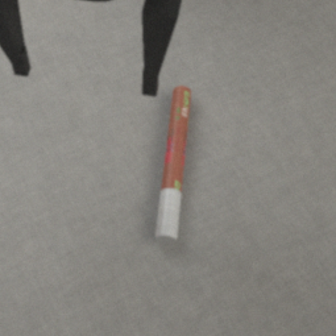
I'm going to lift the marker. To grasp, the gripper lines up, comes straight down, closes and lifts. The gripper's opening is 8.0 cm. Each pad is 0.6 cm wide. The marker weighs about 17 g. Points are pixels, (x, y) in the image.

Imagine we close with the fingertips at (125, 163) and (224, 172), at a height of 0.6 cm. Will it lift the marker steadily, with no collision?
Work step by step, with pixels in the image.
Way in: clear.
The fingers overlap it by 1.0 cm from their tips.
Width at the pads: 1.5 cm
Once gripped, the pads press on it head-on.
Weight: about 17 g
Center of mass: (174, 160), 0.5 cm horizontally from the middle of where it's gripped
The pads can hold that.
Answer: Yes.
